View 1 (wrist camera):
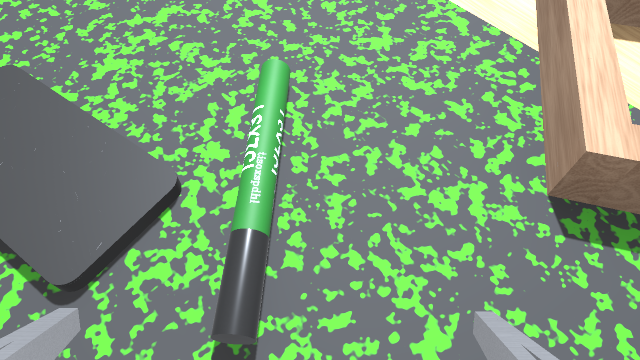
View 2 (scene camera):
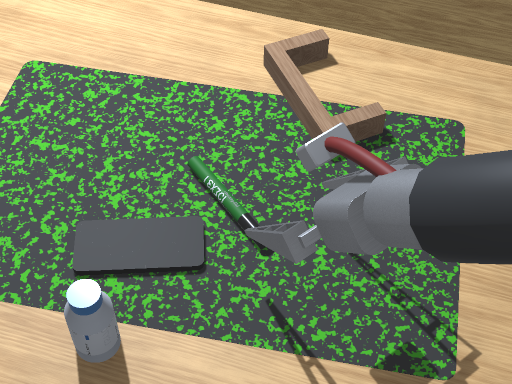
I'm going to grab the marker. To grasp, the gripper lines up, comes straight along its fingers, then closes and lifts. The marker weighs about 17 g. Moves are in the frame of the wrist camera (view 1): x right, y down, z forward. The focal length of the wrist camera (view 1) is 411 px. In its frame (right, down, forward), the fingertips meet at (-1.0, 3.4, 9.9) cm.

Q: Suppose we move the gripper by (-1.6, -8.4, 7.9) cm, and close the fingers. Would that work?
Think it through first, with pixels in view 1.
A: Open fingertips: (148, 62) and (368, 64)
Their height above the table: 4.1 cm
Way in: clear.
Between the pads: nothing. They close 3.3 cm to the side of it.
Answer: No.

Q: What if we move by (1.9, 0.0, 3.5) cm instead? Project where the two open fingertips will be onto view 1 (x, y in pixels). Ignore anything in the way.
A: (201, 283) and (493, 285)
